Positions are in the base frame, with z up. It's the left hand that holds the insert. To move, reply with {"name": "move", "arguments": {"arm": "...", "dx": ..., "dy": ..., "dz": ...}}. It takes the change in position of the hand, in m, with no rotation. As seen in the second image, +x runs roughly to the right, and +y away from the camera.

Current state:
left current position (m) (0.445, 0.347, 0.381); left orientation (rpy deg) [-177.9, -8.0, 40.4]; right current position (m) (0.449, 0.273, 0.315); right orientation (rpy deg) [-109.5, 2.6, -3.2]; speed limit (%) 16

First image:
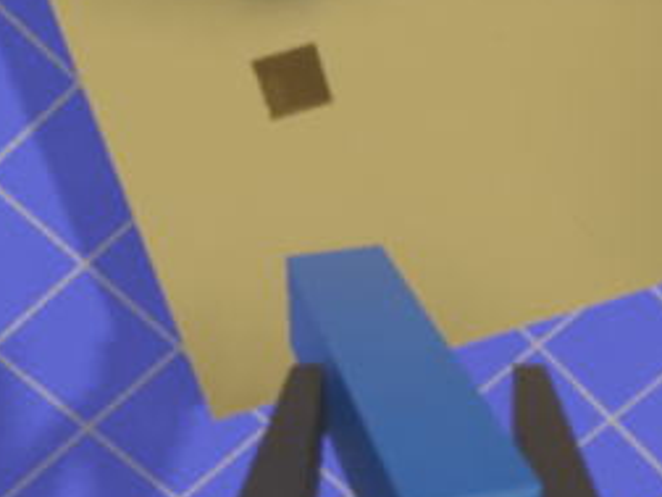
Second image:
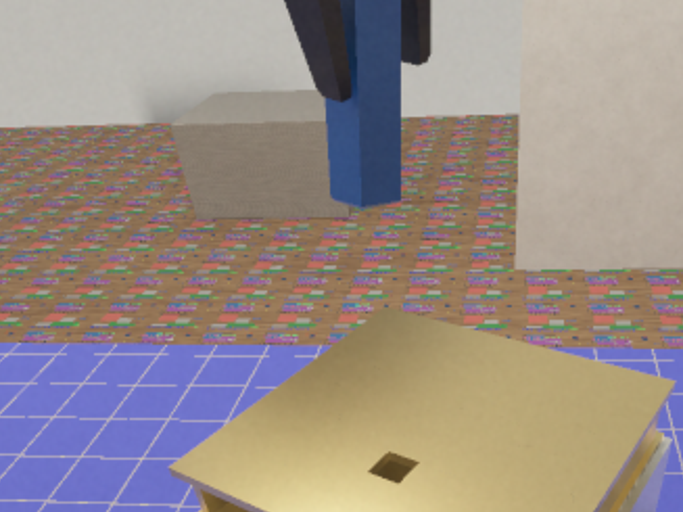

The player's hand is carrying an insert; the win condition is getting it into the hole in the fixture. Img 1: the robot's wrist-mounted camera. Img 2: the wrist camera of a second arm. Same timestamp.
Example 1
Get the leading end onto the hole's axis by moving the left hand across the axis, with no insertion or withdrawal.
{"name": "move", "arguments": {"arm": "left", "dx": -0.001, "dy": 0.000, "dz": 0.000}}
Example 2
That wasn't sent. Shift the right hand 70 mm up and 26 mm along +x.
{"name": "move", "arguments": {"arm": "right", "dx": 0.026, "dy": 0.000, "dz": 0.070}}
